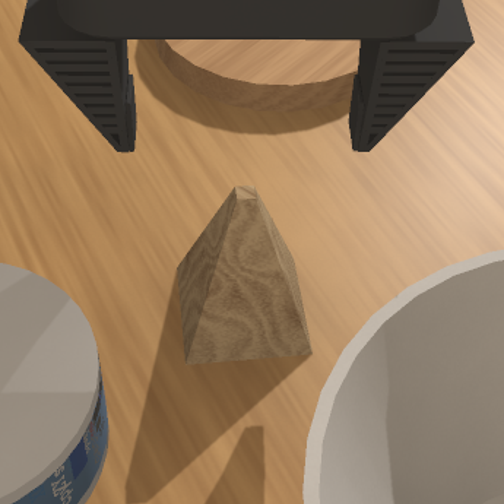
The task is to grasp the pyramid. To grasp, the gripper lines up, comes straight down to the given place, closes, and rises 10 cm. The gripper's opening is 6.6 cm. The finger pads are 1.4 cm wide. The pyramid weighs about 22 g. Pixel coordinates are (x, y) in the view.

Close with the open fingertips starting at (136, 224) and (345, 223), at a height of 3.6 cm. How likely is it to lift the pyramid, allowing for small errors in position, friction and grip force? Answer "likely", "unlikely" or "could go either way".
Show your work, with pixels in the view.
Way in: clear.
The fingers overlap it by 2.0 cm from their tips.
Width at the pads: 1.8 cm
Once gripped, the pads press on it about 20° from head-on.
Weight: about 22 g
Center of mass: (243, 278), 0.4 cm horizontally from the middle of where it's gripped
The pads can hold that.
Answer: likely
